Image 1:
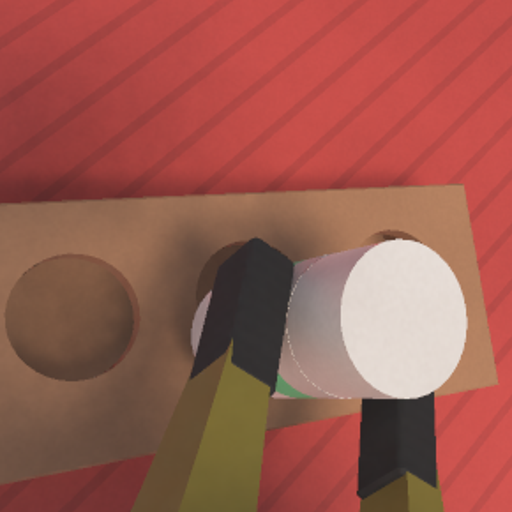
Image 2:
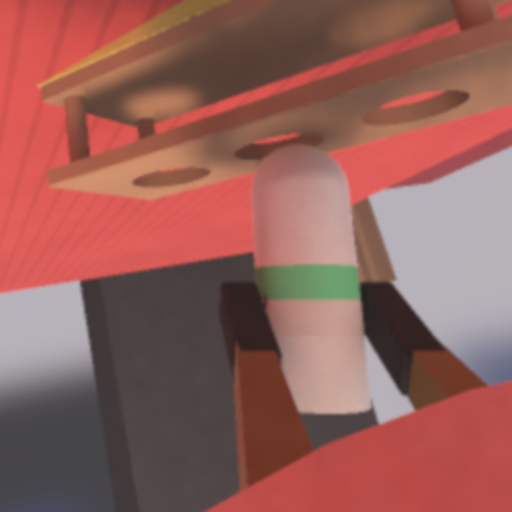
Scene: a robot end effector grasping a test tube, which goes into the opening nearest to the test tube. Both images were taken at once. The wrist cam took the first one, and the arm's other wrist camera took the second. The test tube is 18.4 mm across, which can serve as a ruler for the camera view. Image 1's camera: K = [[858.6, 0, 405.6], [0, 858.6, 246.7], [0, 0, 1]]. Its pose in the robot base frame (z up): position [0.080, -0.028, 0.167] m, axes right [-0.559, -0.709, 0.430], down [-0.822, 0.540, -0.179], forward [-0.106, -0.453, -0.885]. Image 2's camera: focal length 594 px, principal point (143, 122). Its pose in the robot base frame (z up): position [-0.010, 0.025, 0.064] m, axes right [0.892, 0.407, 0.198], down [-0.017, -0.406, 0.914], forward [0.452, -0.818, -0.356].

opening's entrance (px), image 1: (252, 296)
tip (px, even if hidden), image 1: (227, 338)
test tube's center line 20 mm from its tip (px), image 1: (290, 331)
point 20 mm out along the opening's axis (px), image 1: (301, 277)
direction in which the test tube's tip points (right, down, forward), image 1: [-0.61, 0.13, 0.78]
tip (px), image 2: (295, 146)
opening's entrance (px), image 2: (278, 147)
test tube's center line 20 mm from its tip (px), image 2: (303, 249)
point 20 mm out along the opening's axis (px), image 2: (297, 241)
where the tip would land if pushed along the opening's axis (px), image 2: (293, 135)
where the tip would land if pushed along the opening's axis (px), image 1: (222, 339)
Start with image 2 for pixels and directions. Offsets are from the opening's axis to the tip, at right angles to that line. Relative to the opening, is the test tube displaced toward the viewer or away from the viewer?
Toward the viewer
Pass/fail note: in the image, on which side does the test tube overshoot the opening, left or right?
Right
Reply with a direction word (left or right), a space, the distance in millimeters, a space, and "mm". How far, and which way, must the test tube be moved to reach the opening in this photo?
left 3.4 mm
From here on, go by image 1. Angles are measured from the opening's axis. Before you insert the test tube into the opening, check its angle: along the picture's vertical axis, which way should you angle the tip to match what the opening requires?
Down
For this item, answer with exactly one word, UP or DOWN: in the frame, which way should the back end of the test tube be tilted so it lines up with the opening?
UP
